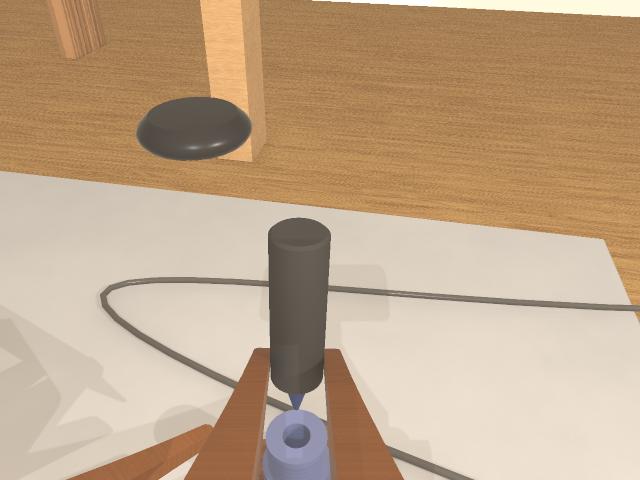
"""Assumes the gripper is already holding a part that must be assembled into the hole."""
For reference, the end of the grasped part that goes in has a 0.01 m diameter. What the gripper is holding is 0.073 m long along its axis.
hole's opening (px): (296, 435)
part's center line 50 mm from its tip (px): (298, 295)
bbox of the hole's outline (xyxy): [282, 423, 310, 448]
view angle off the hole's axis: 34 degrees
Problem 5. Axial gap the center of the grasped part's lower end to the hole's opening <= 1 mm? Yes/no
no
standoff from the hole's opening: 0.0200 m
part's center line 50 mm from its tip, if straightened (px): (293, 302)
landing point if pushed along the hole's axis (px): (297, 441)
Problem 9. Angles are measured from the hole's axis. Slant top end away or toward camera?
toward
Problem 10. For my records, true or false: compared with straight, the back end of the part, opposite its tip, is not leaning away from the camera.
False
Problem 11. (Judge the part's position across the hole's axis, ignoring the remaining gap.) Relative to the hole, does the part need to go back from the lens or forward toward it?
Back from the lens, 2.4 mm.
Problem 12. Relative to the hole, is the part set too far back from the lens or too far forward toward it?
Too far forward toward the lens, 2.4 mm.
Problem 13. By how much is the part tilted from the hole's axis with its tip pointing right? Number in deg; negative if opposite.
-2
